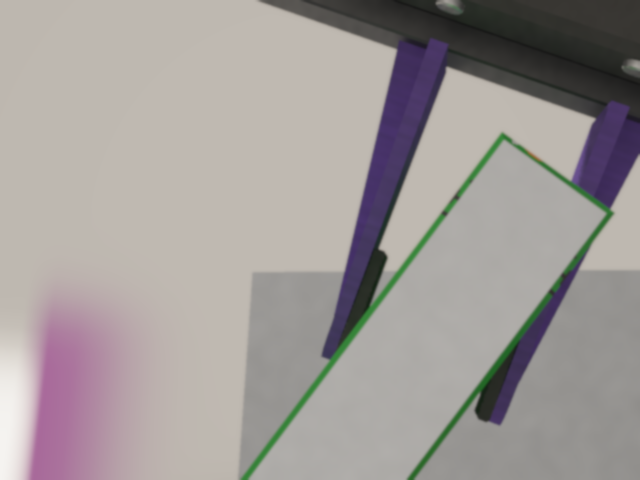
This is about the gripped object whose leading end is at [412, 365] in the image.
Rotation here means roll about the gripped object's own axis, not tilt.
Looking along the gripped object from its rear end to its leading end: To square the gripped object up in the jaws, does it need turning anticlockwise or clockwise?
clockwise

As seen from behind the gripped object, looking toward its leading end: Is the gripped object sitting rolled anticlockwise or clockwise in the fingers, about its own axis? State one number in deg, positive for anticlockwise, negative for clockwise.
16

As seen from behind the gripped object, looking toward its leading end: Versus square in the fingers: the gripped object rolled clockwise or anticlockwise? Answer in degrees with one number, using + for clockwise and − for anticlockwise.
-16

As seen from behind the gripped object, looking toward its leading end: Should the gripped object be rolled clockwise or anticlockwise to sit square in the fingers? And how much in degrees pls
clockwise, 16°
